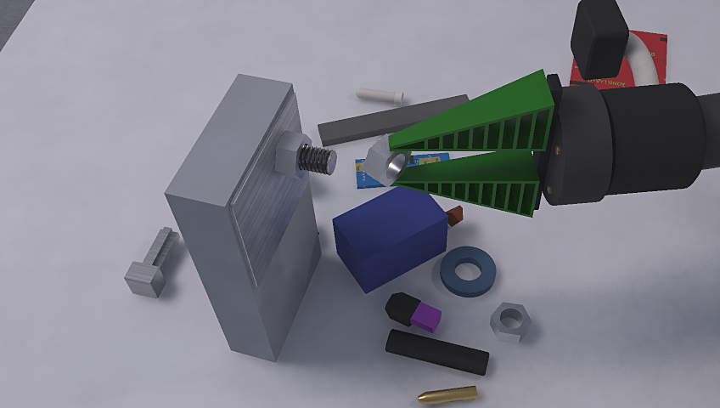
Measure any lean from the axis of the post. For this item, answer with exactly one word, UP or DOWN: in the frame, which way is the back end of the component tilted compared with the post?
DOWN
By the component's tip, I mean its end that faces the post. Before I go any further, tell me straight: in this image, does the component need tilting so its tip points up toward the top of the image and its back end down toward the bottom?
No
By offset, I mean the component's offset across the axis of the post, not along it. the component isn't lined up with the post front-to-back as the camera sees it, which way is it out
forward, toward the camera
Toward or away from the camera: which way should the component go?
Away from the camera
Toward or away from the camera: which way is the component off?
Toward the camera
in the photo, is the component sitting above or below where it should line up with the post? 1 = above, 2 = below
1
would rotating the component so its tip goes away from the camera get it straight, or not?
no
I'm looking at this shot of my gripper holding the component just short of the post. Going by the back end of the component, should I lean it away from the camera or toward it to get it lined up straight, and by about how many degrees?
Away from the camera, 16°
